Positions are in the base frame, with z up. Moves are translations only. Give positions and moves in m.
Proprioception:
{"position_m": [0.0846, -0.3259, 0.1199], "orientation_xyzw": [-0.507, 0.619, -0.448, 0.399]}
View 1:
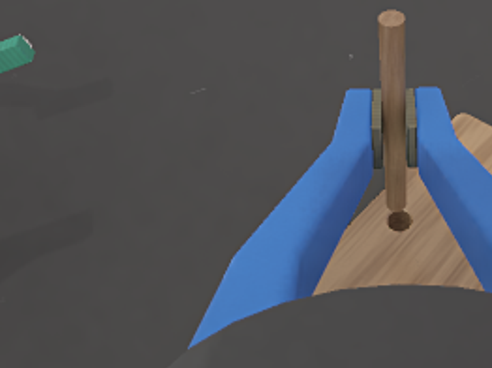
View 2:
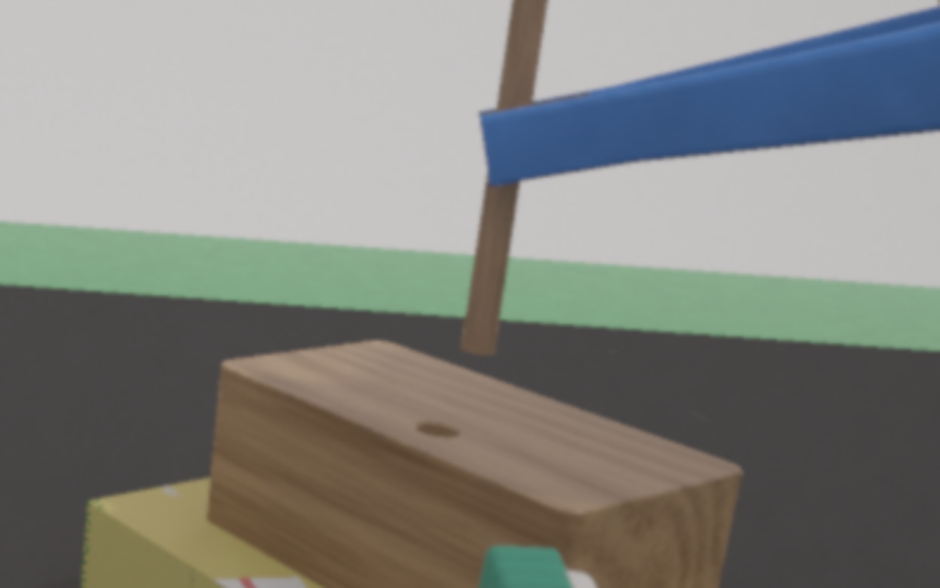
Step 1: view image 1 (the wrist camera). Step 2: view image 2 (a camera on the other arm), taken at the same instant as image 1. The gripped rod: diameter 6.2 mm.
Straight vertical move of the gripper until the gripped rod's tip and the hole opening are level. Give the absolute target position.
[0.0846, -0.3259, 0.1036]
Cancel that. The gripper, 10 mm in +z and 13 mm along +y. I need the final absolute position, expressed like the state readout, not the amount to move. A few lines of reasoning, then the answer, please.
Now at [0.0846, -0.3259, 0.1199]
Move by [0.0000, 0.0130, 0.0100]
x: 0.0846 + 0.0000 = 0.0846
y: -0.3259 + 0.0130 = -0.3129
z: 0.1199 + 0.0100 = 0.1299
Final answer: [0.0846, -0.3129, 0.1299]
